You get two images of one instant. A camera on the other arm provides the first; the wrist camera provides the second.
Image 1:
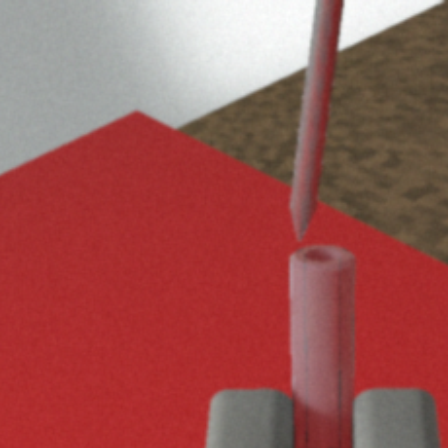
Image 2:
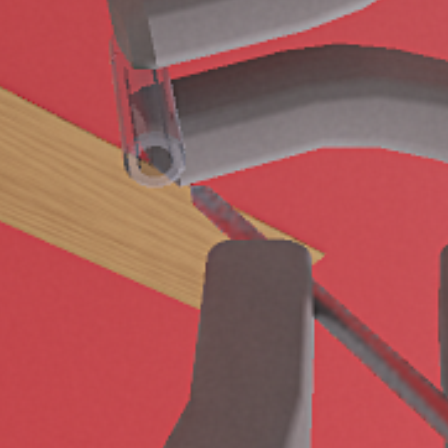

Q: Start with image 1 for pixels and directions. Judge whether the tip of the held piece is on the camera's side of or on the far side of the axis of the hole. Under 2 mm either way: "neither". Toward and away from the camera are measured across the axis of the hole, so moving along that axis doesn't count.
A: camera's side
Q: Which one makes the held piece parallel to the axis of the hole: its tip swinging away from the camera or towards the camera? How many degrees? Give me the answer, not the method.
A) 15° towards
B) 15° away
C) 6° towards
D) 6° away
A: A
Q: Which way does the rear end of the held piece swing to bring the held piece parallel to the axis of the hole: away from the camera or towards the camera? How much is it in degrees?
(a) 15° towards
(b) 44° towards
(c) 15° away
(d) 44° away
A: c
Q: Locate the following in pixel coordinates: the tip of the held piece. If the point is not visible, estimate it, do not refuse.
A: [299, 239]
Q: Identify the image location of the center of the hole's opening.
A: [322, 254]
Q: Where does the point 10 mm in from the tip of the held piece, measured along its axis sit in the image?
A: [312, 139]
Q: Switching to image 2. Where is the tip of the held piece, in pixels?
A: [191, 186]
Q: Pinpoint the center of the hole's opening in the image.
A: [155, 161]
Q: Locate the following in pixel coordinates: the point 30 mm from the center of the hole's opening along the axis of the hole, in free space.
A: [183, 334]
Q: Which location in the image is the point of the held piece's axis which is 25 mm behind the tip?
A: [291, 277]
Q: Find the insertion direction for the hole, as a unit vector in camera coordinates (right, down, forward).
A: [-0.19, -0.54, 0.82]
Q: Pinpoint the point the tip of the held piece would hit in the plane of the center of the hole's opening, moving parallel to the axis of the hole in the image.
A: [189, 174]
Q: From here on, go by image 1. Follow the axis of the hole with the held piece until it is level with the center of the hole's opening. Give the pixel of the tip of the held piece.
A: [299, 266]
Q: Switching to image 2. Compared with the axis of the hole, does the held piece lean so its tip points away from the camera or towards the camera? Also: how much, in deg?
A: 8° away
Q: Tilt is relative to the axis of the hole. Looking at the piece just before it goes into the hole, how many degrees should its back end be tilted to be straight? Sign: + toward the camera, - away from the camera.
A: -8°
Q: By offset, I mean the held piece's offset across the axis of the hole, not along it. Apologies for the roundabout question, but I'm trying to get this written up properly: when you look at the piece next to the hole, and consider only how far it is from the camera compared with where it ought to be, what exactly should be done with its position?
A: Move it closer to the camera
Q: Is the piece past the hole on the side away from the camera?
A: Yes
